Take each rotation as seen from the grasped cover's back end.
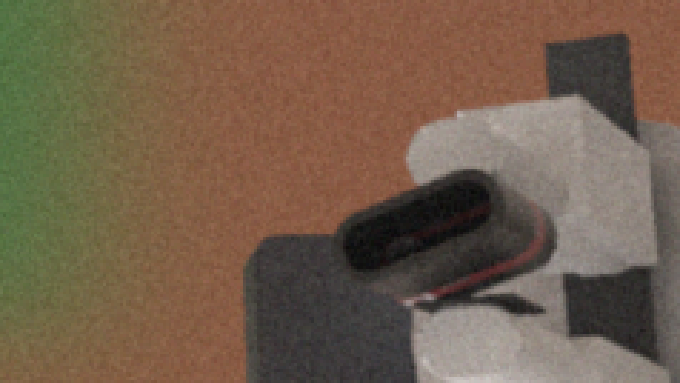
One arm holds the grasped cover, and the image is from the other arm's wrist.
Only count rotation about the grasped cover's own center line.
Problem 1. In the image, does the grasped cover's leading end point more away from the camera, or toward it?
toward
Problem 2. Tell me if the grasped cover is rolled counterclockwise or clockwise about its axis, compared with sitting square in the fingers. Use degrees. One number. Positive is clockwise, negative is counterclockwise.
16
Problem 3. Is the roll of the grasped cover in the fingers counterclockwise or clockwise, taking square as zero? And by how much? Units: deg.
clockwise, 16°
